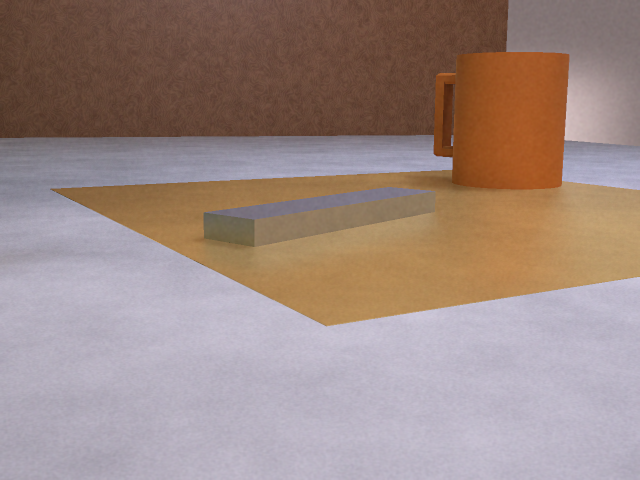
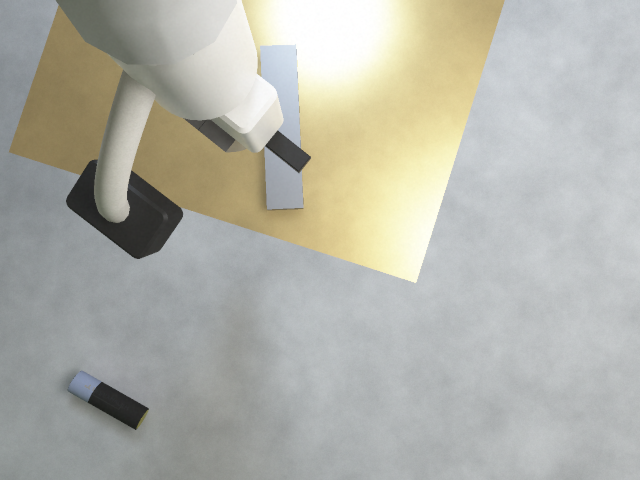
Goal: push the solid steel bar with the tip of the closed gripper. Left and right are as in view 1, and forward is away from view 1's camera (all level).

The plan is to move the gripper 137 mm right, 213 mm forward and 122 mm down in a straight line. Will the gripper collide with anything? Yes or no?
Yes
